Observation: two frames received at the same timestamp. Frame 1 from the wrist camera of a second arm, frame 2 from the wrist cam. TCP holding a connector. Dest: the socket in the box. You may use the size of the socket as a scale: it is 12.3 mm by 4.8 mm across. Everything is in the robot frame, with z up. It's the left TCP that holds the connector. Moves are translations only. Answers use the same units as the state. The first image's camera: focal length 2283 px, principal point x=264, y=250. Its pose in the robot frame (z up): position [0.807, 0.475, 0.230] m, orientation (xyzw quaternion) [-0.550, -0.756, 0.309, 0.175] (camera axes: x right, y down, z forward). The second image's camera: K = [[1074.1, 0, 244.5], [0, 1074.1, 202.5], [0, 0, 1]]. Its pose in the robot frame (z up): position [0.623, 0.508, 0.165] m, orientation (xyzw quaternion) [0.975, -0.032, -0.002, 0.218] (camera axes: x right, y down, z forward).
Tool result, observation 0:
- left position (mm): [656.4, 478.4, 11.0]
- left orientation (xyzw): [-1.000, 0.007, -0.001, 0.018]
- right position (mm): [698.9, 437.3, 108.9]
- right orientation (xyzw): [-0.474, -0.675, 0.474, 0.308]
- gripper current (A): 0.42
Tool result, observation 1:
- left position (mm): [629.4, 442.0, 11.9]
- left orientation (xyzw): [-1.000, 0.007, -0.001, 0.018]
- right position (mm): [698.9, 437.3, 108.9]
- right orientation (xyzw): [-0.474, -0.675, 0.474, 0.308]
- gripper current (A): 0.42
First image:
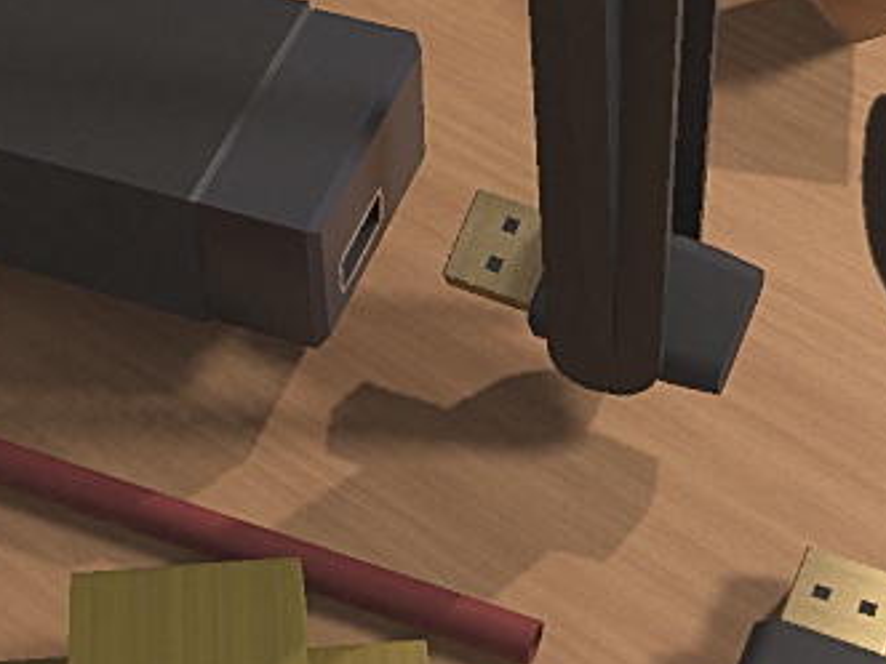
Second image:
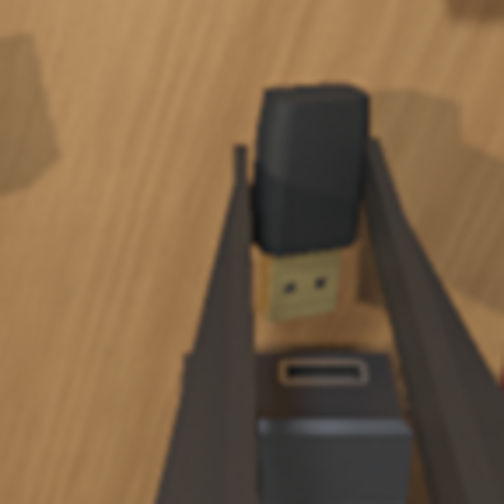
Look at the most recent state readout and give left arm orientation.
[-1.000, 0.007, -0.001, 0.018]
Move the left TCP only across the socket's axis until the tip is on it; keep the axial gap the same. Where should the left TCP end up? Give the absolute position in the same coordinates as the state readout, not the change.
[634.2, 441.7, 11.8]
